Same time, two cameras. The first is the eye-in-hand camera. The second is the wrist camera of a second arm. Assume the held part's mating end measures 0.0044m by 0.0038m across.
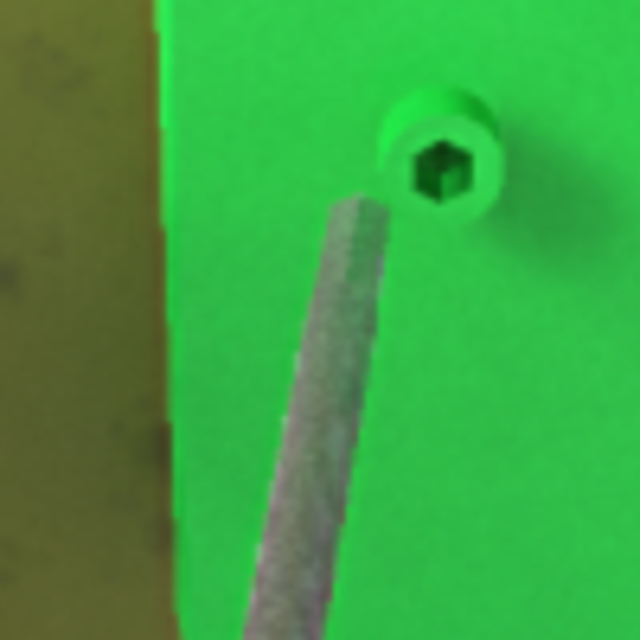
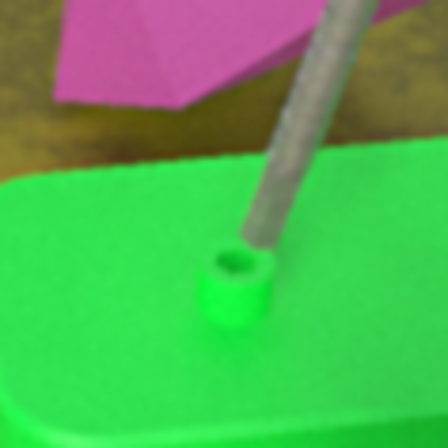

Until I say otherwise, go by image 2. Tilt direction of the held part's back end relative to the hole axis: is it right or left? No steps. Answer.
Right
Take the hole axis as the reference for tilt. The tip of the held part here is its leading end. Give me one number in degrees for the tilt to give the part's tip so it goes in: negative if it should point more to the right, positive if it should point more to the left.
-13°
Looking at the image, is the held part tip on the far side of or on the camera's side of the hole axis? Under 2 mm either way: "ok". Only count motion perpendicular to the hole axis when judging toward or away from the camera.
Camera's side
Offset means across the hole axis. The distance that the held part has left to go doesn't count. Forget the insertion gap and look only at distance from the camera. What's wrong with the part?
Too close to the camera.
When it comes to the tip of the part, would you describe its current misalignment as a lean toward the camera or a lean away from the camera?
Away
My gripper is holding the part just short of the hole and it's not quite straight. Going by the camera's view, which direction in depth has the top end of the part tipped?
Toward the camera
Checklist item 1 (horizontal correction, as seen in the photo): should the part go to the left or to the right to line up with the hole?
Left
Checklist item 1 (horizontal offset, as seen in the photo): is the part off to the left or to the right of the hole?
Right
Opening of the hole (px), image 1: [442, 171]
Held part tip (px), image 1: [360, 219]
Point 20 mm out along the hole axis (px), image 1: [452, 296]
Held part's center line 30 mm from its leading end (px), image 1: [305, 520]
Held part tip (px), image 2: [258, 239]
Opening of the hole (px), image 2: [236, 261]
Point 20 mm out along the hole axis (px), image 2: [248, 100]
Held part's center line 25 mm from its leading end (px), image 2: [336, 42]
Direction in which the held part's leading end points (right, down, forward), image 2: [-0.23, 0.80, 0.56]
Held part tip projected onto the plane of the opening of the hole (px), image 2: [254, 294]
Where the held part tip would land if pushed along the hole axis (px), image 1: [360, 178]
